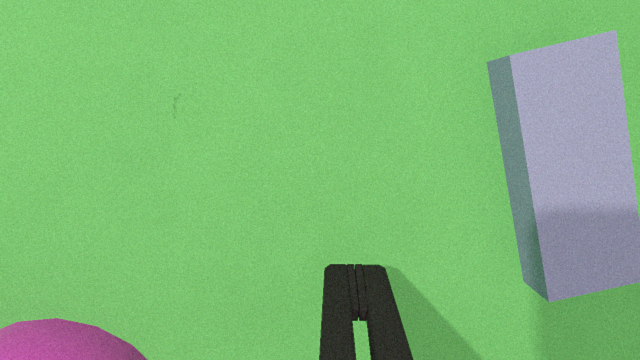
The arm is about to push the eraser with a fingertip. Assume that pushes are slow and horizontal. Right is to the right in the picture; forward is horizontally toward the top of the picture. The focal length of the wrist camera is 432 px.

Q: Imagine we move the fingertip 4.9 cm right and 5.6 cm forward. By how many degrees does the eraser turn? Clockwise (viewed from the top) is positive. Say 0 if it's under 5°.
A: 34
